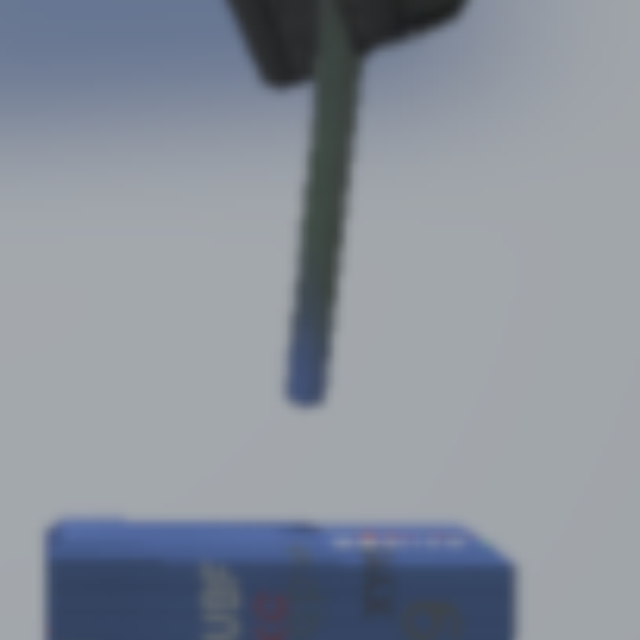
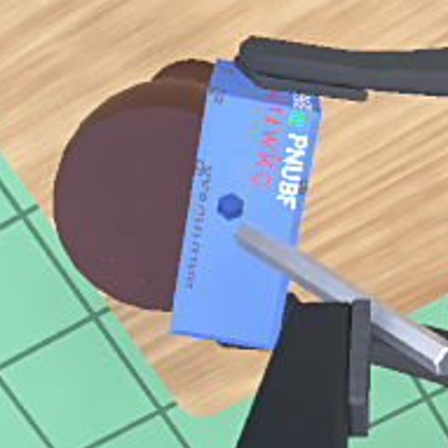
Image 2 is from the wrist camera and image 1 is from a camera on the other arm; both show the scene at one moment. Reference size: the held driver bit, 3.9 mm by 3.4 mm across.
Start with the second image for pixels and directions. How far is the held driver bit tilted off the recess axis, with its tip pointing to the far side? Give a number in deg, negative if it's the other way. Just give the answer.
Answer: -2.3

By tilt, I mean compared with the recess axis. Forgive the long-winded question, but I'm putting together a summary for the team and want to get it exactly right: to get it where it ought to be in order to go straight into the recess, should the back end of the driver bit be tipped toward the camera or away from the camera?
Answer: Toward

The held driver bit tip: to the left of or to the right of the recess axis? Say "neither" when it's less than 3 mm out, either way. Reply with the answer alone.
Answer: neither

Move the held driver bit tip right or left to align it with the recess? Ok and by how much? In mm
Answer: Left, 2 mm

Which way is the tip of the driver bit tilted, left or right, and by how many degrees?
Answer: Left, 33.9 degrees

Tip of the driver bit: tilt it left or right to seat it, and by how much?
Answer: Right by 33.9°

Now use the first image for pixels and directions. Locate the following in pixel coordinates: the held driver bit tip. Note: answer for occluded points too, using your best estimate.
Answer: (304, 396)

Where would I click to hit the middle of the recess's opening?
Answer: (301, 529)

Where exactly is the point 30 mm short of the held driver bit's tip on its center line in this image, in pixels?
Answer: (337, 76)

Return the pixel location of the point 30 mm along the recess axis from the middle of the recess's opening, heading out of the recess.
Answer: (304, 165)

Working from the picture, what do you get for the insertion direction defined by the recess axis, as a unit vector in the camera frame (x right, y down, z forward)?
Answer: [-0.01, 1.00, -0.03]

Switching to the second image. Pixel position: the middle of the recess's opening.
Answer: (230, 206)

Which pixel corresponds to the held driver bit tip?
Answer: (244, 233)

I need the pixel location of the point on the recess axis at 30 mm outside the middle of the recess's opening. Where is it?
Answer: (221, 273)

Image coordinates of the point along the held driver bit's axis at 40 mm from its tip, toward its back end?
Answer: (432, 351)

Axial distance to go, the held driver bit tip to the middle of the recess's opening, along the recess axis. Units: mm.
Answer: 11 mm

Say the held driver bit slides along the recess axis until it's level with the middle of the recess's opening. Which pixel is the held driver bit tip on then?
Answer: (246, 210)

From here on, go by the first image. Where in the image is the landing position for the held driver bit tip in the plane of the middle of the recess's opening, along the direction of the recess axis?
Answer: (303, 532)
